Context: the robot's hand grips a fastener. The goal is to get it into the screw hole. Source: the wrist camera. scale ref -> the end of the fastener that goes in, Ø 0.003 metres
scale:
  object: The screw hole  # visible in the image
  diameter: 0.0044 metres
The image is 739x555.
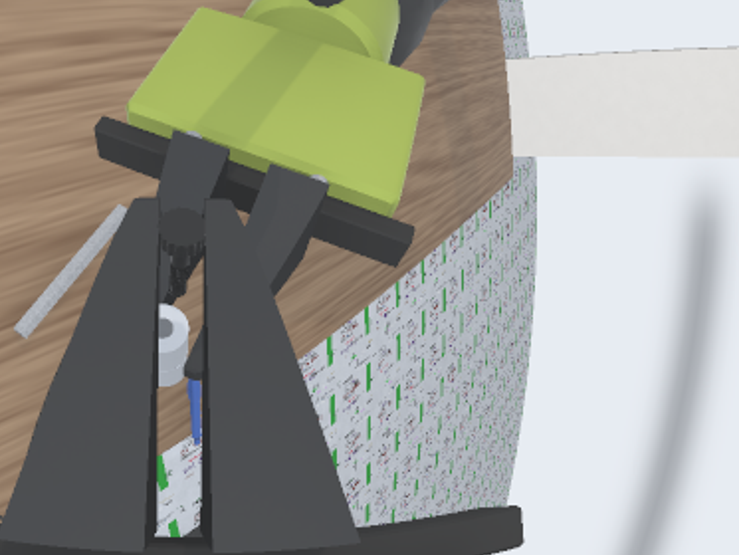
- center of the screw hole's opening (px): [162, 328]
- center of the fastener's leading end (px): [177, 290]
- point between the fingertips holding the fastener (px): [182, 206]
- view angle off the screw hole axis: 22°
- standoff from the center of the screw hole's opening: 16.6 mm
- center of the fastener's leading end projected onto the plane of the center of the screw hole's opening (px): [177, 326]
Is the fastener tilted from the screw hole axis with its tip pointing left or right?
left
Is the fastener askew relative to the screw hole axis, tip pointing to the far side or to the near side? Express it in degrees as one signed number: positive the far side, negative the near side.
-5
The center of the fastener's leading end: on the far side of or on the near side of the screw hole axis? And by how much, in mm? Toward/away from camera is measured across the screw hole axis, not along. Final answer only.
0.2 mm to the far side
